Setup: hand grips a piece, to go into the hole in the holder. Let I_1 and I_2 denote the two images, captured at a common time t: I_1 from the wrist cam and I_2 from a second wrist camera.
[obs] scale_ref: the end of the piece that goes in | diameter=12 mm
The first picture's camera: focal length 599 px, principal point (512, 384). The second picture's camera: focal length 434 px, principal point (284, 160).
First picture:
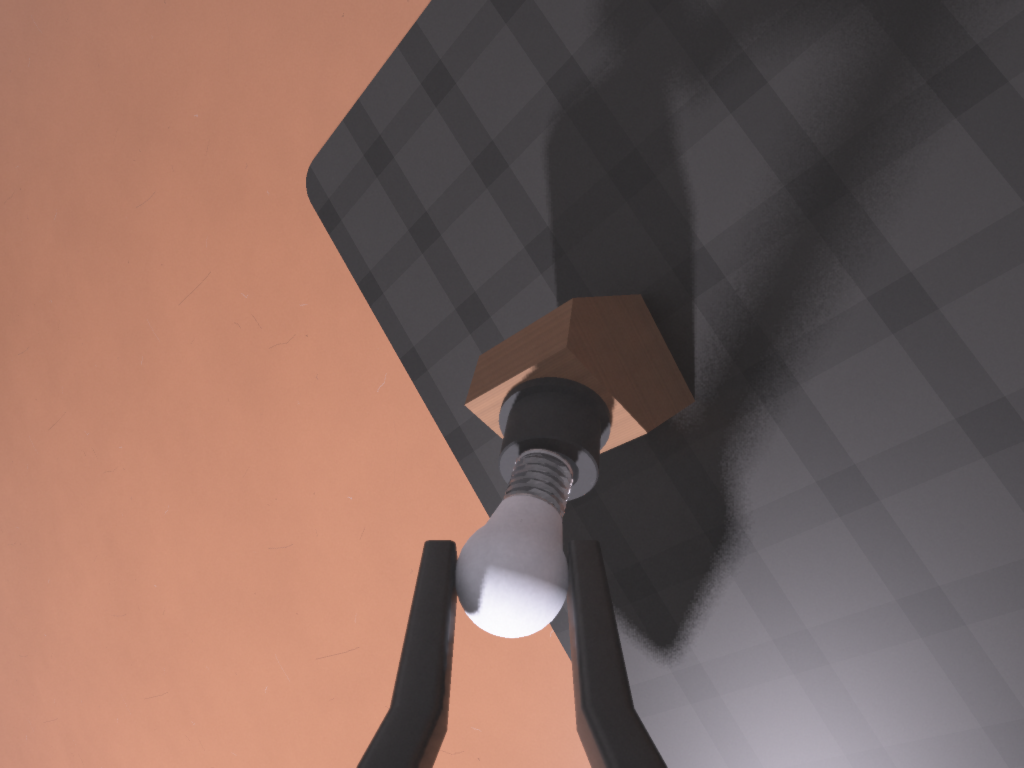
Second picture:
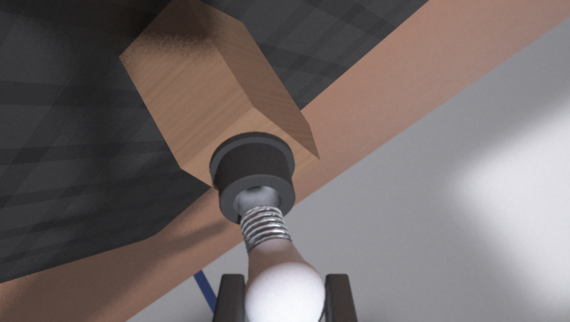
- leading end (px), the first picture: (545, 468)
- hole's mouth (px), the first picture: (547, 471)
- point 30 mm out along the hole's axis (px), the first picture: (528, 608)
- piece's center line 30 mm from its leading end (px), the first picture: (502, 605)
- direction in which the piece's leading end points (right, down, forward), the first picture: [0.27, -0.64, 0.72]
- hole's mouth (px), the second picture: (257, 202)
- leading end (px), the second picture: (260, 218)
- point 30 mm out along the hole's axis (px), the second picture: (272, 304)
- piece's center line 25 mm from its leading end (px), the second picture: (285, 299)
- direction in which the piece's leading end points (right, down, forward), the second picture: [-0.27, -0.65, 0.71]
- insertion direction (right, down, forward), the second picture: [-0.15, -0.67, 0.73]
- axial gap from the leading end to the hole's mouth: 2 mm
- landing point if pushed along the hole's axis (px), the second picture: (259, 211)
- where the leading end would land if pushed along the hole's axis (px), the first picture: (546, 459)
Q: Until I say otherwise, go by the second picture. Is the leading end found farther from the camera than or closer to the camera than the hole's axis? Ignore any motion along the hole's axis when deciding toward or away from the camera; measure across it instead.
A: farther
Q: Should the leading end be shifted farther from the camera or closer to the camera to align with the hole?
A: closer
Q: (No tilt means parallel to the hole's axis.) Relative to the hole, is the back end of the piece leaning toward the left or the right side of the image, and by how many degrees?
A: Toward the right side, 7 degrees
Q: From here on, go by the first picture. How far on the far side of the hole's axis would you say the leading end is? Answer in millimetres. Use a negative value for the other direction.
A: -4
